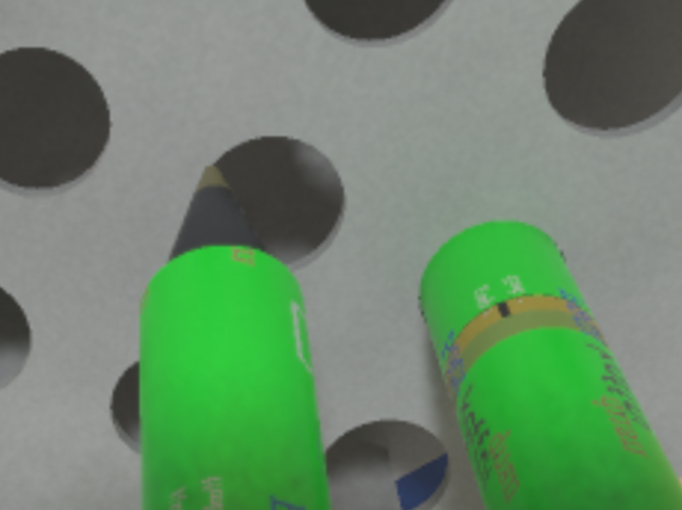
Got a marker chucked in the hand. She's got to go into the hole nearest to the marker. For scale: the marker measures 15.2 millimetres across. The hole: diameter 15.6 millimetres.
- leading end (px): [211, 171]
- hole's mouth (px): [269, 208]
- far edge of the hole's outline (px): [276, 276]
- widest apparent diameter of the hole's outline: 152 px
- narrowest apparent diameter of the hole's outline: 138 px
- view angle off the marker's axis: 34 deg
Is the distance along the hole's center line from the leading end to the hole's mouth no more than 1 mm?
yes
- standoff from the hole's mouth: 0.3 mm
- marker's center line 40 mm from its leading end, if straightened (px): [223, 363]
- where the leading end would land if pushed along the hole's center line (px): [210, 170]
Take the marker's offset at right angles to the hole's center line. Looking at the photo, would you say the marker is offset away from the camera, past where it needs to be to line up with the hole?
No
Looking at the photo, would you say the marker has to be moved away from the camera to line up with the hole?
Yes
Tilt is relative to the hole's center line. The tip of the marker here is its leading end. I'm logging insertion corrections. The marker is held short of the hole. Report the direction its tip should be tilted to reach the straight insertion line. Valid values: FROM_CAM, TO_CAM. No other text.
FROM_CAM
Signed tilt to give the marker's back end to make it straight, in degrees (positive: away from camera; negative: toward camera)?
-13°
